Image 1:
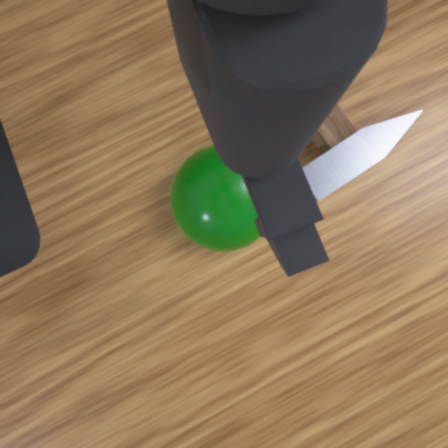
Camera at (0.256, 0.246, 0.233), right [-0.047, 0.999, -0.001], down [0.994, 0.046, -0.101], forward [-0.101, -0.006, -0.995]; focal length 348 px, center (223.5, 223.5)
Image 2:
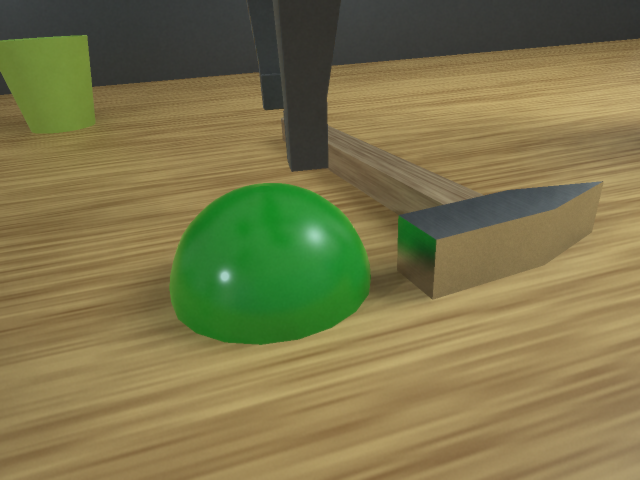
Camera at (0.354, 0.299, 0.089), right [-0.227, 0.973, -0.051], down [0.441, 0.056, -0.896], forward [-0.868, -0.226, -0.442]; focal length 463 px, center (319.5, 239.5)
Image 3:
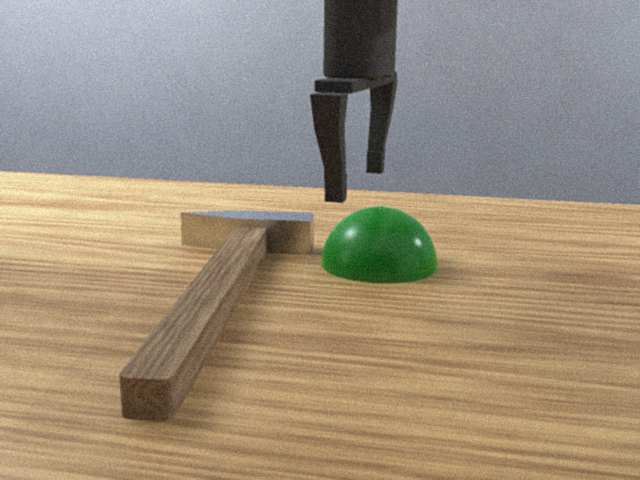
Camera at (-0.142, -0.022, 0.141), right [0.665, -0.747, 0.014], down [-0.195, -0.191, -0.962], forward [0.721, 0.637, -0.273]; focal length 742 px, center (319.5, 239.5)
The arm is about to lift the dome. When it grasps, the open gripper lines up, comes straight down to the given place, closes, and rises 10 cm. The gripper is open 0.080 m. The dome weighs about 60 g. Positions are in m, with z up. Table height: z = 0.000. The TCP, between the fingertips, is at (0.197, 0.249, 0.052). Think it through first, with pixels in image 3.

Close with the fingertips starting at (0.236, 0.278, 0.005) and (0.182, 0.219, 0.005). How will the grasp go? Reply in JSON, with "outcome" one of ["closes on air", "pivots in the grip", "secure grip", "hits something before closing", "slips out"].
Open fingertips: (358, 239) and (379, 277)
Their height above the table: 0.005 m
Way in: clear.
The fingers overlap it by 0.031 m from their tips.
Width at the pads: 0.070 m
Once gripped, the pads press on it about 15° from head-on.
Weight: about 60 g
Center of mass: (379, 243), 0.007 m horizontally from the middle of where it's gripped
The pads can hold that.
Answer: {"outcome": "secure grip"}
